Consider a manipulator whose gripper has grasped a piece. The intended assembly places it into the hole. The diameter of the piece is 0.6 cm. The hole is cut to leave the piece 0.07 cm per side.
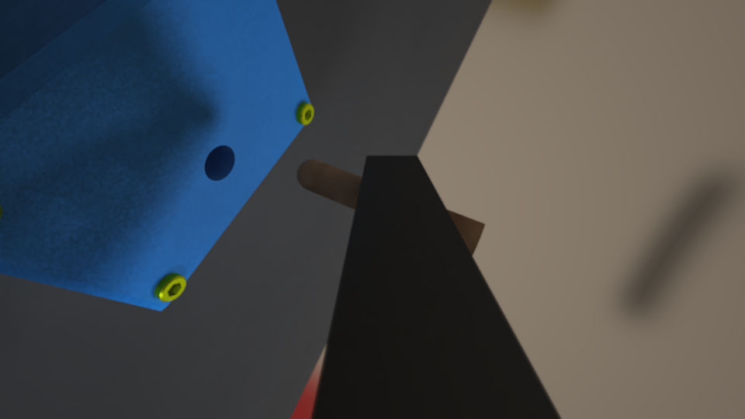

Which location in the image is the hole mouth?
x=220, y=163
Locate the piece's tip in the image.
x=300, y=170
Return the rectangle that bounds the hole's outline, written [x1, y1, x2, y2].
[204, 145, 234, 180]
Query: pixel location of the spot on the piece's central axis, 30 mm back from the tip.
x=448, y=229
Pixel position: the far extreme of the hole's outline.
x=232, y=168
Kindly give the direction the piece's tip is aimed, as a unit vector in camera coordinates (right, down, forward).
[-0.89, -0.36, 0.28]
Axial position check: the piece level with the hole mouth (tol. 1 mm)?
No
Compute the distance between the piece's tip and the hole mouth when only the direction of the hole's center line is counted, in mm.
15.7 mm
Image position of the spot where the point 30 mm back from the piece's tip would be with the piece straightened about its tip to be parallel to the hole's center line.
x=447, y=233
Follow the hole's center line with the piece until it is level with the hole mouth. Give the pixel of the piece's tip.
x=237, y=143
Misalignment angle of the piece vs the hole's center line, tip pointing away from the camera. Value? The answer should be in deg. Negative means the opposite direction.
1
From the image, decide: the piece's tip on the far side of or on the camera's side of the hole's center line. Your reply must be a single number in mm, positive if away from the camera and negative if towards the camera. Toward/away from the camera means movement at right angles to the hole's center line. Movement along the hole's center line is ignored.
1.9
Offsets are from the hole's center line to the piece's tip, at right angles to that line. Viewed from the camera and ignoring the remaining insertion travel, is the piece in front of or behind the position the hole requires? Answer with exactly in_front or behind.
behind
